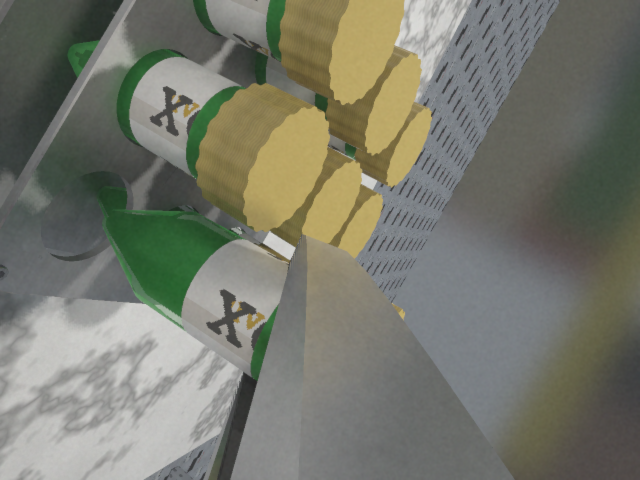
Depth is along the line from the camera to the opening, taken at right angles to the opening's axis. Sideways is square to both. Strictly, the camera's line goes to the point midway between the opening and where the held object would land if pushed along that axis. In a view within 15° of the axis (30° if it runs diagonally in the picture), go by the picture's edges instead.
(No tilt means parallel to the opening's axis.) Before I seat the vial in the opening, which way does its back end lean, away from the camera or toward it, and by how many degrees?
Toward the camera, by 1.9 degrees.

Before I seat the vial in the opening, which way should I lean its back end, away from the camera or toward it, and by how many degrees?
Away from the camera, by 1.9 degrees.

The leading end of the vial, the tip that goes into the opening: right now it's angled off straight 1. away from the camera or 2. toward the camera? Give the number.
1

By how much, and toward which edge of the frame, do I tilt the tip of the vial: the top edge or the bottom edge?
3.1° toward the top edge

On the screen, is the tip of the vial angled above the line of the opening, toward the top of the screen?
No

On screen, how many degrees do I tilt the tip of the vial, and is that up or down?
3.1°, up

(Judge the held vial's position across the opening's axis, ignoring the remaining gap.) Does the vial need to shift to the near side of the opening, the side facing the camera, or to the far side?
near

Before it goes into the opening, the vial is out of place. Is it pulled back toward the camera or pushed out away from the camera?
Pushed out

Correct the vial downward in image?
Yes

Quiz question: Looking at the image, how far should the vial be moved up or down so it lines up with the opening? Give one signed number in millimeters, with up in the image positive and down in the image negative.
-3 mm

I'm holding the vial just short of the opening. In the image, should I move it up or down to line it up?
down
